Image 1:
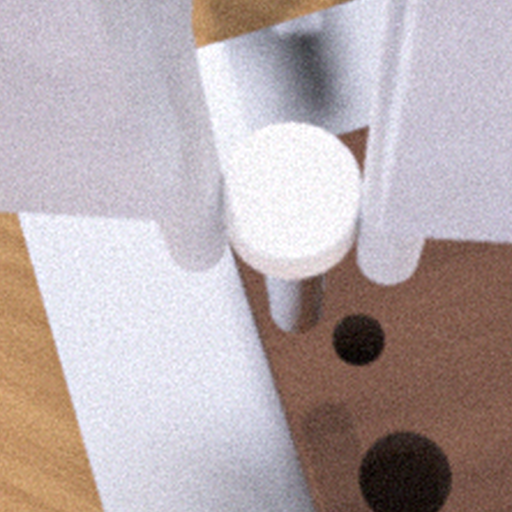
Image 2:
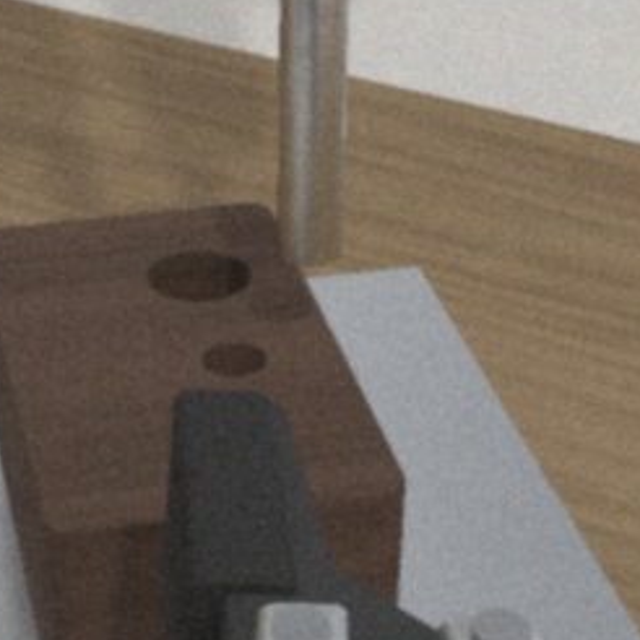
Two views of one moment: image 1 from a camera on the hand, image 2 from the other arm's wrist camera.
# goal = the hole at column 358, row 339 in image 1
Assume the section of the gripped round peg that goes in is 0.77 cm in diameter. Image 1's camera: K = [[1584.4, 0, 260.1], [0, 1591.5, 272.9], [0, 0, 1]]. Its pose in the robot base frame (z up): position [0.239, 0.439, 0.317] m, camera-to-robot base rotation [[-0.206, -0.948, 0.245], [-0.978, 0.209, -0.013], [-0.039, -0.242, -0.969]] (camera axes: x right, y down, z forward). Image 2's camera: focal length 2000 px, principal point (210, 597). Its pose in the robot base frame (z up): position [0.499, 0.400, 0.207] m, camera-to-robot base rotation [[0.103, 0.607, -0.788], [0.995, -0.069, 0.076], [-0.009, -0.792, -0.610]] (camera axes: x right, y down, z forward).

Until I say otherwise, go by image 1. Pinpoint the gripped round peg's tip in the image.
(297, 307)
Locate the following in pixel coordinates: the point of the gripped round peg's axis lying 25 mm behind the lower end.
(295, 271)
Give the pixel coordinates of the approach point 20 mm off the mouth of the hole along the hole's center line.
(361, 310)
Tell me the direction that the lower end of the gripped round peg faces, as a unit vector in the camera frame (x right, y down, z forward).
[0.03, 0.20, 0.98]
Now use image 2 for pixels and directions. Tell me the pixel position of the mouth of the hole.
(234, 359)
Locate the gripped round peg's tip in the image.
(309, 252)
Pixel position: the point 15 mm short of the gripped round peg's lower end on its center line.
(311, 131)
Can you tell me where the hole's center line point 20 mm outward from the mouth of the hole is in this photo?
(234, 212)
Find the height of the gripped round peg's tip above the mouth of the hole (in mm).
16.0
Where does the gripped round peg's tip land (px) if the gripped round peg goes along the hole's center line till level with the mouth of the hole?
(306, 369)
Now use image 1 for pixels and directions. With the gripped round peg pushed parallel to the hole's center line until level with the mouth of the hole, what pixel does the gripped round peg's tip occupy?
(298, 330)
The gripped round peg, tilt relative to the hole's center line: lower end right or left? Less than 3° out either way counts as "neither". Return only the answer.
neither
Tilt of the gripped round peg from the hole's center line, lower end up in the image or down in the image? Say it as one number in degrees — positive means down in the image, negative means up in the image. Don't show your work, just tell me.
-2
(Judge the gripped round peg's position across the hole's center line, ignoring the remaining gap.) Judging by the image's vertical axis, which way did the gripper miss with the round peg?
Up
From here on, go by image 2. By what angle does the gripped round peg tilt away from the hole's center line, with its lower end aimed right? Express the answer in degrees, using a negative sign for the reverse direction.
0
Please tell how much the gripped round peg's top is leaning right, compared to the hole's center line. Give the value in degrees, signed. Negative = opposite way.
0
